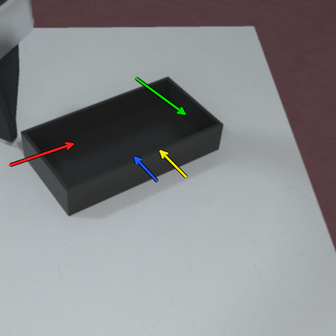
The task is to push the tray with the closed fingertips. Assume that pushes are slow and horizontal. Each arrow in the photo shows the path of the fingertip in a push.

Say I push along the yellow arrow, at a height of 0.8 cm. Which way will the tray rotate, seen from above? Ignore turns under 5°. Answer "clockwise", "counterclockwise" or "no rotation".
counterclockwise
